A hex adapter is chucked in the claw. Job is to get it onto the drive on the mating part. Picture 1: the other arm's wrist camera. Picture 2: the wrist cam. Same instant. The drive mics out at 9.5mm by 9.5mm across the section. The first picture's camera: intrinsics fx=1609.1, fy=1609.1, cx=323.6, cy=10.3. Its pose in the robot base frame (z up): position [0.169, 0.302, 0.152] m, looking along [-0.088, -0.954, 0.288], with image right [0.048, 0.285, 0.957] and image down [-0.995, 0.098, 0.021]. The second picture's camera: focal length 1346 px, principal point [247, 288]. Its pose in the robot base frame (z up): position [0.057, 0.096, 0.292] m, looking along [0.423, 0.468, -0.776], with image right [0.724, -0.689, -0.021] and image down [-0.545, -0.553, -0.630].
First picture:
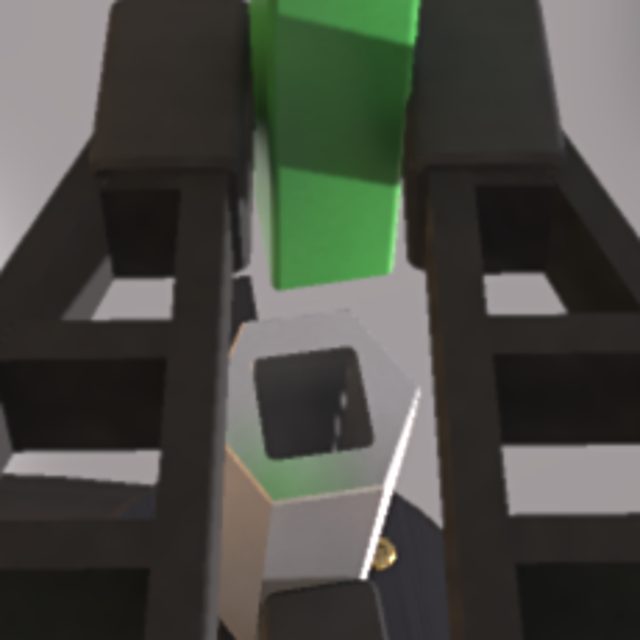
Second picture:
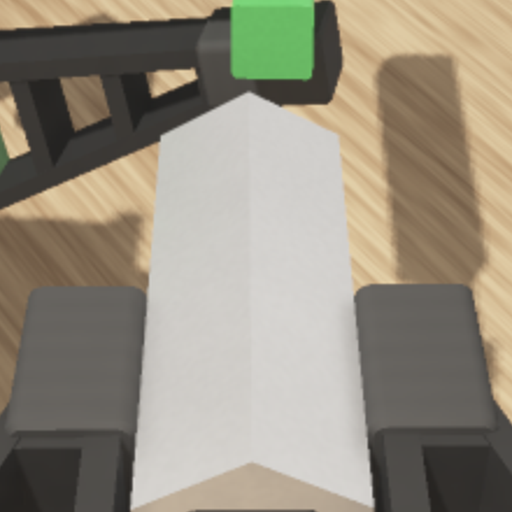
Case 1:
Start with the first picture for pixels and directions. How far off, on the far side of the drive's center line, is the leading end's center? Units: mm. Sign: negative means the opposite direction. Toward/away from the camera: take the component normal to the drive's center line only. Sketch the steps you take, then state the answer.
The first picture: leading end at [312, 402], drive at [322, 230]
The second picture: leading end at [249, 175], drive at [272, 43]
Let g be the gap along the axis, d the offset away from the first picture's camera, and s the offset to the right in the first picture
s ≈ -0.5 mm
In the first picture it looks 15.4 mm out along the axis: 0.53 g - 0.85 d = 15.4
In the second picture it looks -1.2 mm across the axis (right is positive): 0.97 d - 0.26 s = -1.2
Solving: g = 26.9 mm, d = -1.4 mm
Answer: -1.4
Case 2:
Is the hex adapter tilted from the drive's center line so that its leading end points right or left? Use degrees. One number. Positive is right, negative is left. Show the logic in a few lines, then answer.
Leading end at [312, 402]
30 mm back along its center line: [293, 519]
If it were straight, that would be at [309, 532]
The difference has a component of 16.0 px left
At about 9.53 px/mm, that's 16.0 / 9.53 = 1.7 mm
Its rear end leans asin(1.7 / 30) = 3° that way, so its leading end points right
Answer: 3
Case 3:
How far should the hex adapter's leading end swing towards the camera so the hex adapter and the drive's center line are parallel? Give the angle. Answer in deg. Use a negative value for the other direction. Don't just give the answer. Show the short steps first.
Leading end at [312, 402]
30 mm back along its center line: [293, 519]
If it were straight, that would be at [309, 532]
The difference has a component of 12.4 px away from the camera
At about 9.27 px/mm, that's 12.4 / 9.27 = 1.3 mm
Its rear end leans asin(1.3 / 30) = 2° that way, so its leading end points towards the camera
Answer: -2
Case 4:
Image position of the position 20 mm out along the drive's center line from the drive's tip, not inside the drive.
[318, 352]
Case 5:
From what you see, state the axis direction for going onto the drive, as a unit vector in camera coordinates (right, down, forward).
[0.02, -0.64, -0.77]
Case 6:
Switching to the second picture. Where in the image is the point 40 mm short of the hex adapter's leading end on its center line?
[251, 476]
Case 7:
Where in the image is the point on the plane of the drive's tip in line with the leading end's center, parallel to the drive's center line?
[261, 48]
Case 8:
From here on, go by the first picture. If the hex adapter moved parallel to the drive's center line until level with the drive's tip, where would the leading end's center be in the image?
[316, 245]
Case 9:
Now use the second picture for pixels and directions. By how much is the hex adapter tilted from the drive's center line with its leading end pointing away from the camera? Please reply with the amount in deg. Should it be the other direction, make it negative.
-2
